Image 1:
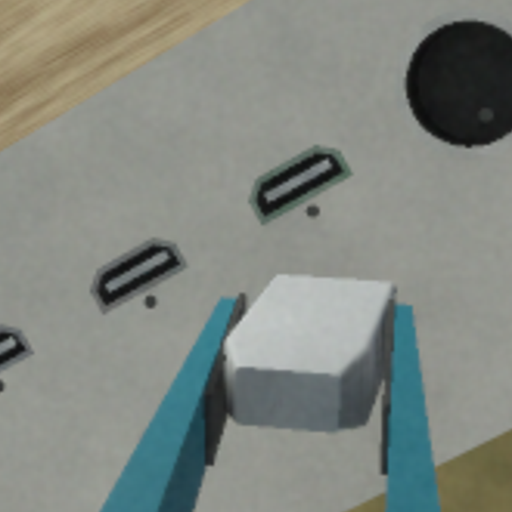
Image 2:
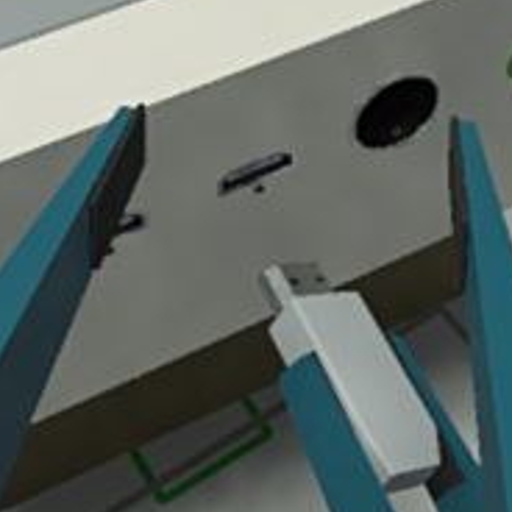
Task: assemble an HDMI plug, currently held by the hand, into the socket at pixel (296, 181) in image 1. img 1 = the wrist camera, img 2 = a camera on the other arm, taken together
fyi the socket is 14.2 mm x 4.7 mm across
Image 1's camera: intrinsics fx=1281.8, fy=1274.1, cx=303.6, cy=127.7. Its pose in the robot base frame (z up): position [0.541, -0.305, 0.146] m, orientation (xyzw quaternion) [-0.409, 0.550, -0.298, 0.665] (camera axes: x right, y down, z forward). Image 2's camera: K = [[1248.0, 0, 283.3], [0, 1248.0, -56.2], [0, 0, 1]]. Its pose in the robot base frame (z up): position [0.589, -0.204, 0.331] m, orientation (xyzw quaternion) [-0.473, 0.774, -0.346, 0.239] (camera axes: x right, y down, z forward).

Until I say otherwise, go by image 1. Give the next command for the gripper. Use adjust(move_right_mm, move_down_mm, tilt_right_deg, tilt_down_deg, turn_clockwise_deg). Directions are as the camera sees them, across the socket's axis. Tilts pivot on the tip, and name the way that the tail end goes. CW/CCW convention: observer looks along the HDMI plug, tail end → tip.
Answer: adjust(-9.4, -14.7, -3, -5, -32)
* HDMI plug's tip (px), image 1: (344, 294)
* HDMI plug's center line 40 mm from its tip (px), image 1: (292, 389)
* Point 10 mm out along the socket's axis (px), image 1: (280, 187)
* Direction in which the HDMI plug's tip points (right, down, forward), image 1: [0.17, -0.14, 0.98]
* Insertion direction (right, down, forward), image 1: [0.22, -0.05, 0.97]
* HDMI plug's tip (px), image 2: (291, 270)
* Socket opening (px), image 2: (257, 170)
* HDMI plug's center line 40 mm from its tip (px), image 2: (397, 462)
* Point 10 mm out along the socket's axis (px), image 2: (280, 209)
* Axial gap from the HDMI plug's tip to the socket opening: 11.0 mm
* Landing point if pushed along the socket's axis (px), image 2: (265, 227)
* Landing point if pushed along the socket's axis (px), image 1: (358, 280)
